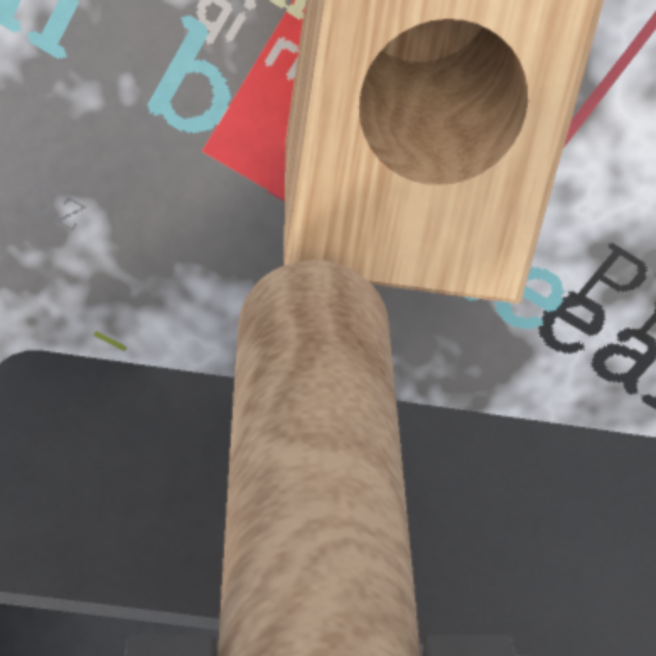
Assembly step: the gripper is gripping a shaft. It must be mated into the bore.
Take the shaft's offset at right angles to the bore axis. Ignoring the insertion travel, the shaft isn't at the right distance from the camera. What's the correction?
Bring it closer to the camera.

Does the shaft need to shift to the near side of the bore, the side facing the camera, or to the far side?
near

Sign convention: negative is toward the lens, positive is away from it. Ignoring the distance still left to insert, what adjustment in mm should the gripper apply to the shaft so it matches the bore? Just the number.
-28.7

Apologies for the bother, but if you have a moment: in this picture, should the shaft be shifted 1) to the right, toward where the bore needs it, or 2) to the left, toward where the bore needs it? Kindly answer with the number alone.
1

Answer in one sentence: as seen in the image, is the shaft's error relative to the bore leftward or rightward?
Its error is leftward.

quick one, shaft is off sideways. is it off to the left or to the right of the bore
to the left

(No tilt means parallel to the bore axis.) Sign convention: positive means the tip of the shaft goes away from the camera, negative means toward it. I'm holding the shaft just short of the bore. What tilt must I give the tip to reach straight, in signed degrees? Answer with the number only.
-2

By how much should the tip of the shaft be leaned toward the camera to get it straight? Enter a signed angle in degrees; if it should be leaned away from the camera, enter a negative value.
2°
